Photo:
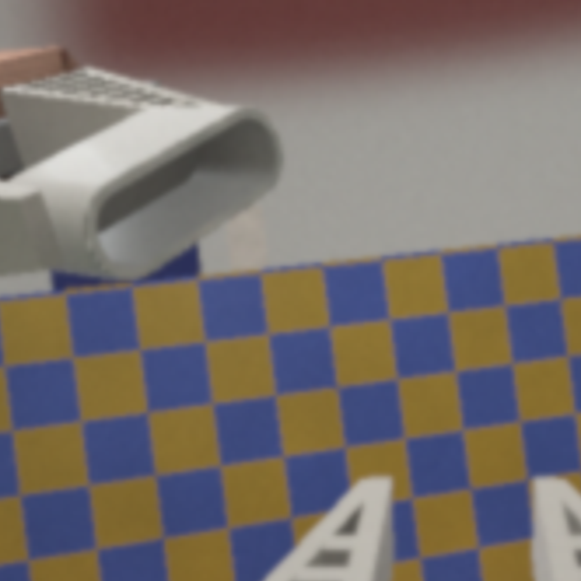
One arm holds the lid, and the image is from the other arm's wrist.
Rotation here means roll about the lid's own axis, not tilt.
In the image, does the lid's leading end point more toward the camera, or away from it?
toward
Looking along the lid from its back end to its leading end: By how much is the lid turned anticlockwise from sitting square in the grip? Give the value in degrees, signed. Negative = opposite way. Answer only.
-9
